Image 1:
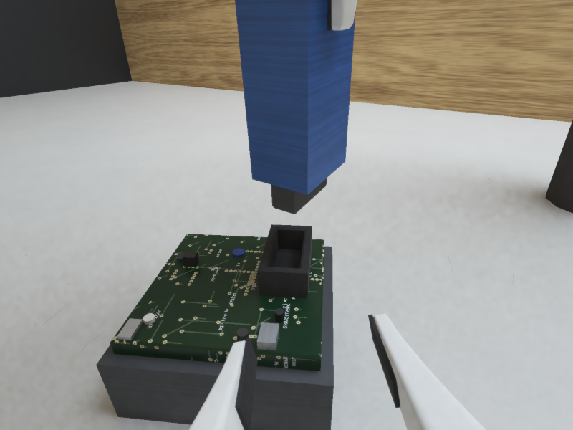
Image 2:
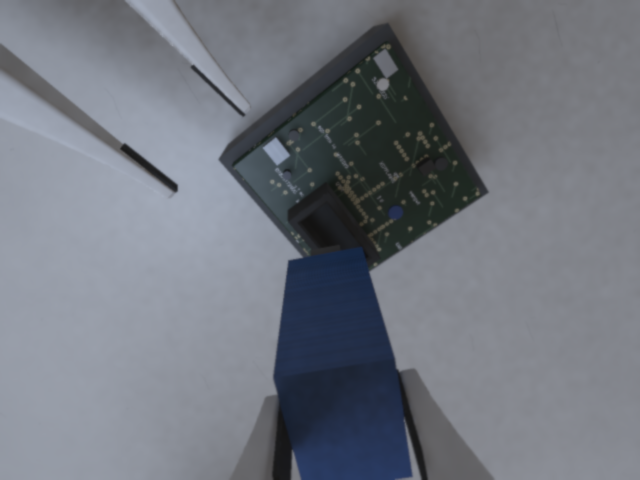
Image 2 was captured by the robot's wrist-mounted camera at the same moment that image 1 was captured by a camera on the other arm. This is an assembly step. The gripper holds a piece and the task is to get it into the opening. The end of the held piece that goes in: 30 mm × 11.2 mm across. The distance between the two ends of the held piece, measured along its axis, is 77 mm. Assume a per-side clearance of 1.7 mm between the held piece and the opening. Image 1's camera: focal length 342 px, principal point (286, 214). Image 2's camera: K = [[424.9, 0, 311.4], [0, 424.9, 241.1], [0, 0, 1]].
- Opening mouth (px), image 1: (287, 245)
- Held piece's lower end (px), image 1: (300, 196)
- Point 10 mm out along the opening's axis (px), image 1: (287, 228)
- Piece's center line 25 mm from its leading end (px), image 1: (300, 144)
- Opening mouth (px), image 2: (335, 240)
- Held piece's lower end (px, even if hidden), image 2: (331, 280)
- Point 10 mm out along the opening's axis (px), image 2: (337, 250)
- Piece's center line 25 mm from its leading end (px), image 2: (334, 312)
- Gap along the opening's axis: 26 mm
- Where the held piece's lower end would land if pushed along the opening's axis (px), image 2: (326, 251)
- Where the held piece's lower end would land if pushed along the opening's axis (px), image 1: (301, 244)
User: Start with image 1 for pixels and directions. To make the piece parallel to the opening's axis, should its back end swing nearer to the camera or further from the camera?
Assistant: Further
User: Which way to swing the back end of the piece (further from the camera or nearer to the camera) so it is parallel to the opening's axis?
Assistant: Further
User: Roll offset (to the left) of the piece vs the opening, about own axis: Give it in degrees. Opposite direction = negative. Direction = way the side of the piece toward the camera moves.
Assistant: 26
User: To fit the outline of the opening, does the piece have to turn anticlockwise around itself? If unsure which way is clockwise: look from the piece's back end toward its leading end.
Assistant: Yes
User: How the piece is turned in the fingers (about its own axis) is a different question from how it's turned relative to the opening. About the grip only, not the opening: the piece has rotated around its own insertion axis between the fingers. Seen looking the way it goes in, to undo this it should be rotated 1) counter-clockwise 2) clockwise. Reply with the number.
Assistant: 1
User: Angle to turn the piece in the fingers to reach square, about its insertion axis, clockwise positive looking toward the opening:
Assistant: -2°
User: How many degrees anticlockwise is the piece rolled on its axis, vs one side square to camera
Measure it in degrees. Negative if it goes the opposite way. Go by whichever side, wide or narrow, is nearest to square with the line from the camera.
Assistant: -31
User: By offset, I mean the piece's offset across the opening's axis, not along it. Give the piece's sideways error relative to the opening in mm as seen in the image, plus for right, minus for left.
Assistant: +7 mm
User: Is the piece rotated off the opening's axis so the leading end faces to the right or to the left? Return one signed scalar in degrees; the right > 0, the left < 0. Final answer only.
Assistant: 1
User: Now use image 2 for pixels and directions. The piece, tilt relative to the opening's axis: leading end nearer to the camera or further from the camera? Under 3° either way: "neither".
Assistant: Further
